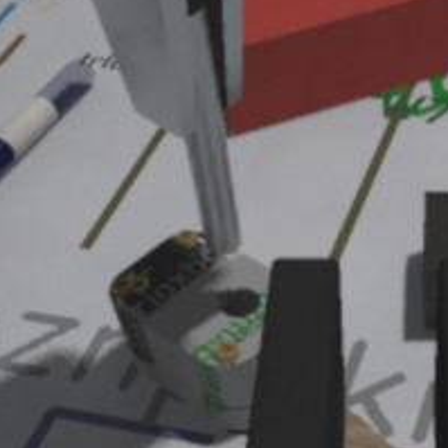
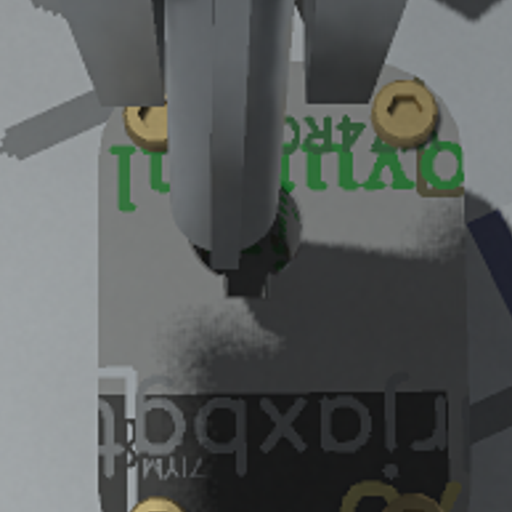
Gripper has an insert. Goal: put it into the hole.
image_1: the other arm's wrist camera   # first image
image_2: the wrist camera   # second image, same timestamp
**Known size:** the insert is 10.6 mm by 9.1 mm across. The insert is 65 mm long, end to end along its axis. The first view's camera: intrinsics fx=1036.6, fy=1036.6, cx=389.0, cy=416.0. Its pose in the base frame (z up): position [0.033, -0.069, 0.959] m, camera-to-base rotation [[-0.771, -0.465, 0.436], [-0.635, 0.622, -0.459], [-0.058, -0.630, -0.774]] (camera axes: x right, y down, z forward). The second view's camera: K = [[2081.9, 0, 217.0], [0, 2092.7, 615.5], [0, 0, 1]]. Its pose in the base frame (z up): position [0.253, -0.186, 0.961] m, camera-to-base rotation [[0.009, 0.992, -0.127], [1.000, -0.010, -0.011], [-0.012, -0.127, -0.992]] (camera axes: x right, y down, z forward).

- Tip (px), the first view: (223, 241)
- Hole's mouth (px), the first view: (240, 302)
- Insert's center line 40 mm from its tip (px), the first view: (199, 108)
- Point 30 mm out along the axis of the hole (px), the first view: (218, 210)
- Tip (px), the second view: (224, 201)
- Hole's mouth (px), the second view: (246, 226)
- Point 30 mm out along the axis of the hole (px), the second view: (246, 106)
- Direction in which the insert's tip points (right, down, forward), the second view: [-0.01, 0.22, 0.98]
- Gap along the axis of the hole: 17.4 mm
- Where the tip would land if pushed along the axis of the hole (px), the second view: (225, 262)
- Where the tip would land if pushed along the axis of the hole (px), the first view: (235, 292)

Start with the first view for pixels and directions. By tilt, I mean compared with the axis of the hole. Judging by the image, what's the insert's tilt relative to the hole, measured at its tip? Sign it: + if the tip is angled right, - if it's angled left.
-2°

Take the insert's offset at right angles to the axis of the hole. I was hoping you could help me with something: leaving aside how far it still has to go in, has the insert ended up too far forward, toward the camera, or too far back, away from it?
back

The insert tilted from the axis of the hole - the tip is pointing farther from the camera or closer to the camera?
Farther

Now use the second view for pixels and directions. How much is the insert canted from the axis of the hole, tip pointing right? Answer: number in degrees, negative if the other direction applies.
-1

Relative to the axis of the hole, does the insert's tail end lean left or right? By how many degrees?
Right, 1°
